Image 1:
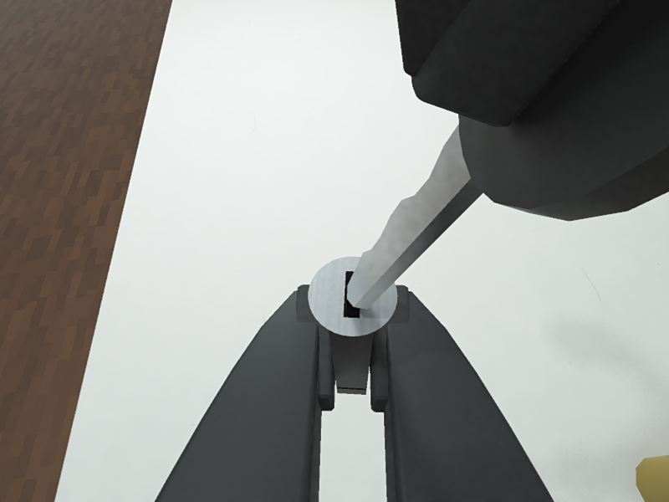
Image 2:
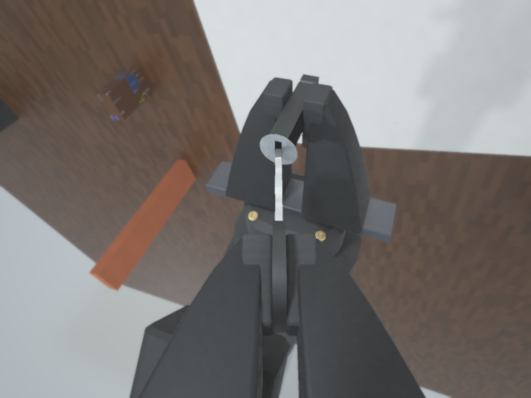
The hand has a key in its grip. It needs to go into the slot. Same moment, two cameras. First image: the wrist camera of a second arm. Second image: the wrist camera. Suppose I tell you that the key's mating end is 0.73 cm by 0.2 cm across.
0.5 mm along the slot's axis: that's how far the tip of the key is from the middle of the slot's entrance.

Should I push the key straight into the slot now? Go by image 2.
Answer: Not yet. Tilt the key's back end 19.6 degrees to the left and 6.8 degrees further from the camera, pivoting on its tip. Then guide it straight in.
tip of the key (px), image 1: (353, 293)
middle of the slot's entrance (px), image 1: (352, 293)
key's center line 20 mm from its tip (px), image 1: (420, 214)
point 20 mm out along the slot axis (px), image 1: (352, 206)
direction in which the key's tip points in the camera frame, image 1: [-0.31, 0.51, 0.80]
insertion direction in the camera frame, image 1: [0.04, 0.56, 0.83]
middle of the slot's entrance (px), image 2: (278, 150)
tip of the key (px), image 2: (278, 151)
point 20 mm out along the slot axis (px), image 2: (254, 195)
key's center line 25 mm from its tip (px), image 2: (278, 214)
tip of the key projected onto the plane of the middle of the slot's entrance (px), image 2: (278, 150)
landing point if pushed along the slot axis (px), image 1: (353, 294)
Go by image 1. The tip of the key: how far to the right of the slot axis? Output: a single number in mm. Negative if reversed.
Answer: 0
